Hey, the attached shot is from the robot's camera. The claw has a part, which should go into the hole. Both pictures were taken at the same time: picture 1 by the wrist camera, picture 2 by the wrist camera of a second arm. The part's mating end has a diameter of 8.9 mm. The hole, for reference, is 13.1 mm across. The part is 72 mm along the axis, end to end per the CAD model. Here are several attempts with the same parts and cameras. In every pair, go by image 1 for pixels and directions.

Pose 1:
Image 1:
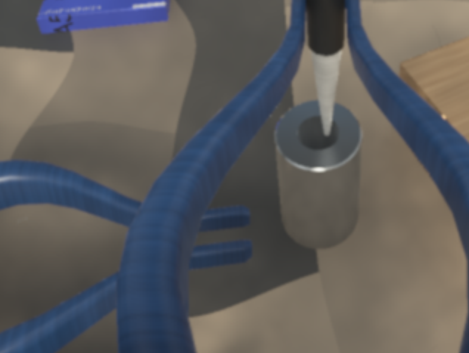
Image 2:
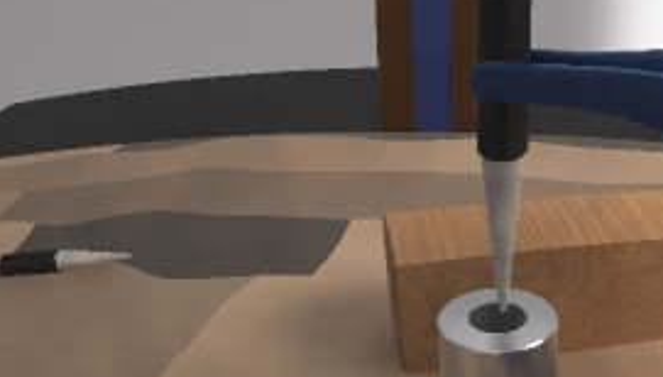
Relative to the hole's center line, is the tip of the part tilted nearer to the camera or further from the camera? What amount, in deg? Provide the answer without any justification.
0 degrees

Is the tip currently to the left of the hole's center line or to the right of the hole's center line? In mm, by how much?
right, 2.6 mm

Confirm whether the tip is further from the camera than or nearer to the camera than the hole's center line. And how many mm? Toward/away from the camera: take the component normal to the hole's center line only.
nearer, 0.6 mm

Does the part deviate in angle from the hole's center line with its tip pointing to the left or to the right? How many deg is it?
0 degrees

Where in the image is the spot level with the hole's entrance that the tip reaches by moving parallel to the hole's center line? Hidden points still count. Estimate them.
[326, 133]

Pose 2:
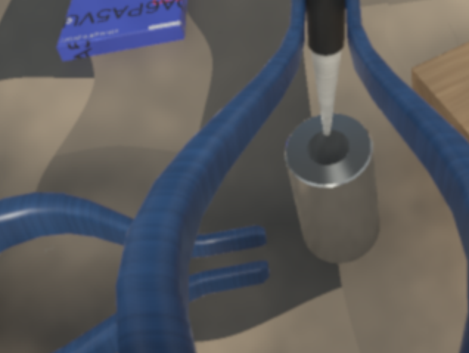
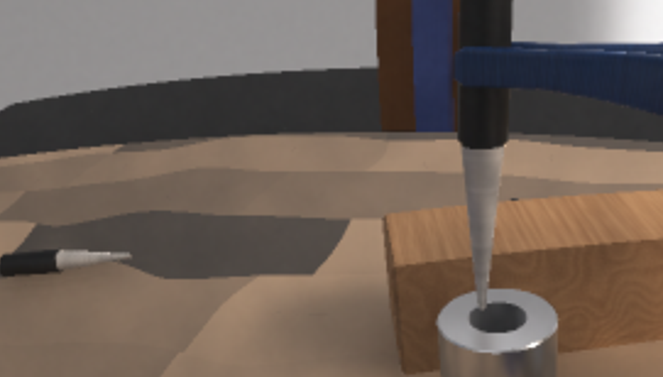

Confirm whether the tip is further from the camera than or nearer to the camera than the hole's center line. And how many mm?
further, 3.5 mm

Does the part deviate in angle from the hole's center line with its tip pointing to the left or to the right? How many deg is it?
left, 6 degrees

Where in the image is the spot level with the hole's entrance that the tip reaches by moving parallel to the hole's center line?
[327, 137]

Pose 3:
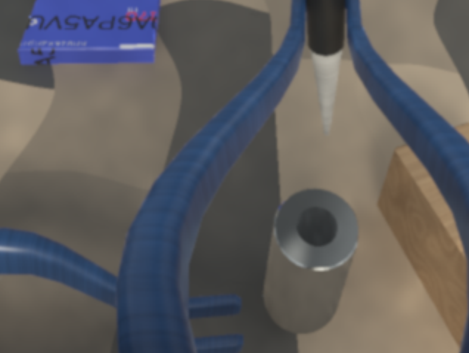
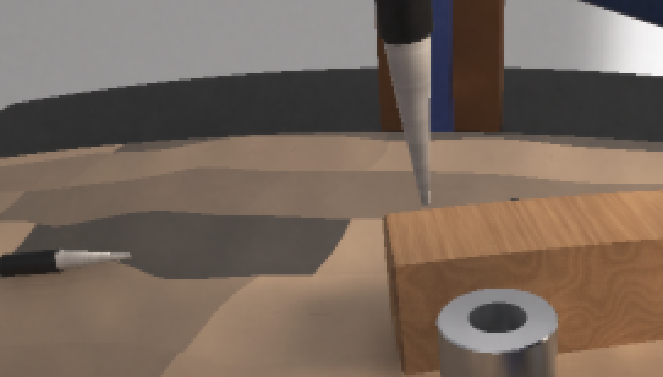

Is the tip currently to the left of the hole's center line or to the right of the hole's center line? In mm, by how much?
left, 3.3 mm

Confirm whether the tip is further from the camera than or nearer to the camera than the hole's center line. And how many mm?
further, 14.7 mm

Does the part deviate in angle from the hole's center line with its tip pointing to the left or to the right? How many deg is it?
right, 8 degrees

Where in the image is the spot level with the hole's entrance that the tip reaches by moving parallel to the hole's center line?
[316, 183]

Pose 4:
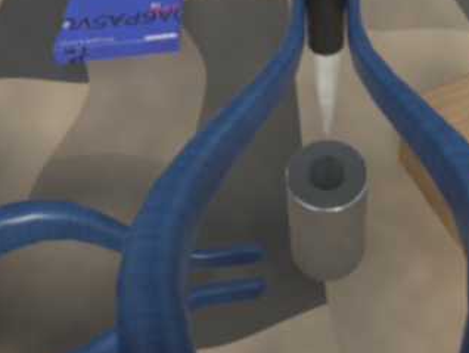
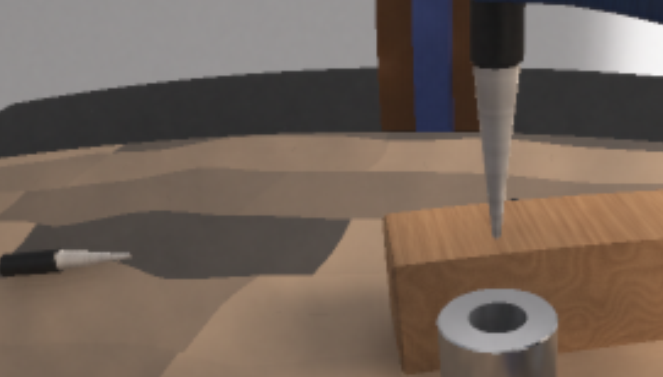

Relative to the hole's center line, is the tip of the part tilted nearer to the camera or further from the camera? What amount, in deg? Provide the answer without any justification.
0 degrees

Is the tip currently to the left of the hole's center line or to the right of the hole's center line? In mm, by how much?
0.0 mm

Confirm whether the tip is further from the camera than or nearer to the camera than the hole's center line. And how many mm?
0.0 mm

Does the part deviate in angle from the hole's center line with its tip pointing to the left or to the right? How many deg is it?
0 degrees

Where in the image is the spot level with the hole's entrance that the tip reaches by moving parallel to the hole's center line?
[327, 172]
